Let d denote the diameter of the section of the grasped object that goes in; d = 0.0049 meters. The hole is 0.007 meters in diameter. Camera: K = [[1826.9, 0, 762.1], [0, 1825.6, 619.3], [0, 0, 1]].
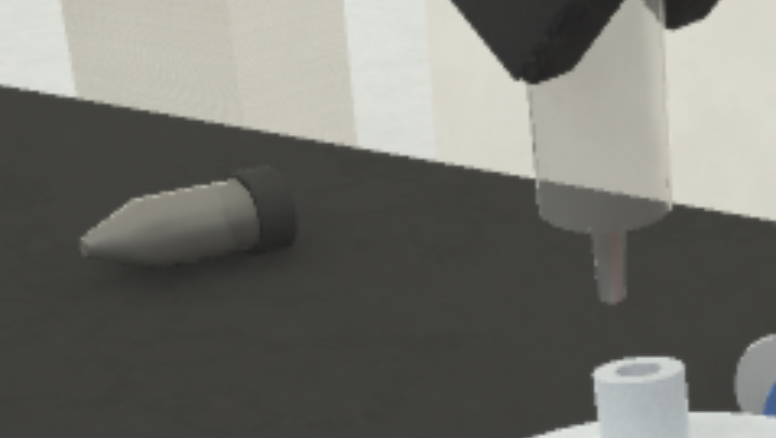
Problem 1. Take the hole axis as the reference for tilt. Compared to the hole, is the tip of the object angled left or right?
Left.
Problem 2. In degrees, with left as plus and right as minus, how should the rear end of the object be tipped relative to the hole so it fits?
+2°
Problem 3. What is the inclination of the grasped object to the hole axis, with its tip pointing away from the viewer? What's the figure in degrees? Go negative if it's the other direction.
13
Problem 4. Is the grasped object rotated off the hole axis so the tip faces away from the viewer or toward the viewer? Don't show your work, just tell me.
Away
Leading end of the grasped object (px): (612, 296)
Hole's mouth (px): (638, 369)
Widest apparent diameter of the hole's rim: 48 px
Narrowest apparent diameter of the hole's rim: 13 px
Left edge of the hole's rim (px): (614, 372)
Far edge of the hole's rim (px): (637, 363)
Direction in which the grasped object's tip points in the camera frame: [0.02, 0.81, 0.59]
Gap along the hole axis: 11 mm
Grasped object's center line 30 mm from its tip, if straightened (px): (588, 82)
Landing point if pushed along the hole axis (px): (620, 370)
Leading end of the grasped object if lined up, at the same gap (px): (630, 295)
